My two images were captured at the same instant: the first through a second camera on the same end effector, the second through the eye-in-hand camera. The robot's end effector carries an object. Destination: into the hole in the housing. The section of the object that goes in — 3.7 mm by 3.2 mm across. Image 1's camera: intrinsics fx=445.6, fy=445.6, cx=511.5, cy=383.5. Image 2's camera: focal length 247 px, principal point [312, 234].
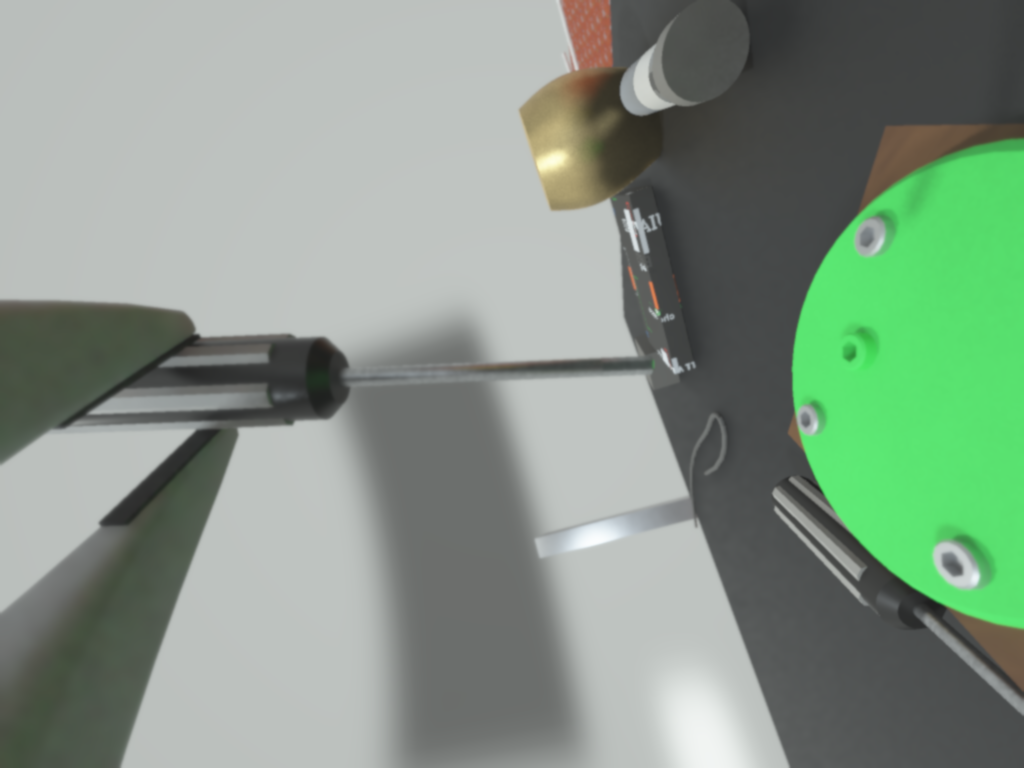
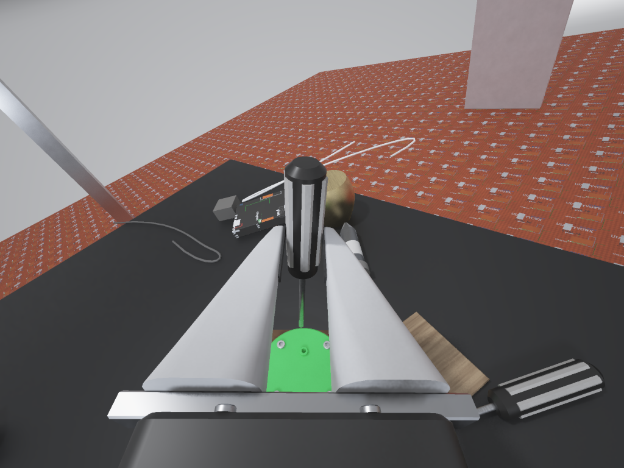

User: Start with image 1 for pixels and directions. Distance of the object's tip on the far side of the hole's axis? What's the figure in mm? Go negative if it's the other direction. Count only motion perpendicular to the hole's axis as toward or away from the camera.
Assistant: 4

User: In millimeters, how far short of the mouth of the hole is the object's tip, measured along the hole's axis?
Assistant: 35 mm

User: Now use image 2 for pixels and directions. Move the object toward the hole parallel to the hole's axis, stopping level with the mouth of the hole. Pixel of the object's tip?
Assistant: [300, 347]

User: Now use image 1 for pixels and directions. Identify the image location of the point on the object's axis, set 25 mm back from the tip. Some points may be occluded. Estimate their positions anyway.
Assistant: [524, 370]

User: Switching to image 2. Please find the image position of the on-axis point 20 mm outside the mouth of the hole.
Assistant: [304, 339]

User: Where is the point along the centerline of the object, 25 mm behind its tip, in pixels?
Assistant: [301, 306]

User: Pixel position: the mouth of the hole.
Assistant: [303, 350]

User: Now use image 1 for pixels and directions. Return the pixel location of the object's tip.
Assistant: [651, 365]

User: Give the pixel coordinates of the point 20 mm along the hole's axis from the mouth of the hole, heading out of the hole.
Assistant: [740, 356]

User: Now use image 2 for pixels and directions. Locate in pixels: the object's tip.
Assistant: [301, 325]

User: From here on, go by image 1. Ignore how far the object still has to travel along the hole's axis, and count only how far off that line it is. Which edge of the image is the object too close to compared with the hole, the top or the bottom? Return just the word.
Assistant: bottom

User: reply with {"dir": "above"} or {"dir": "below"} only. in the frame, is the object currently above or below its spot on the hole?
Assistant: {"dir": "below"}

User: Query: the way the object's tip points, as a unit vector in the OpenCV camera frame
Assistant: [1.00, -0.04, -0.02]

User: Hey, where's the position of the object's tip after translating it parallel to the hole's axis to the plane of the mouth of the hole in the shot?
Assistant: [835, 357]

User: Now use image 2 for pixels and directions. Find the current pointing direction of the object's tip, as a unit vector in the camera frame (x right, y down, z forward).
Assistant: [-0.04, 0.75, 0.66]

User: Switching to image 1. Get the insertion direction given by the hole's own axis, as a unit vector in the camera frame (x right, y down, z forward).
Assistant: [1.00, -0.04, -0.02]

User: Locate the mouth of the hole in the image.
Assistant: [849, 351]
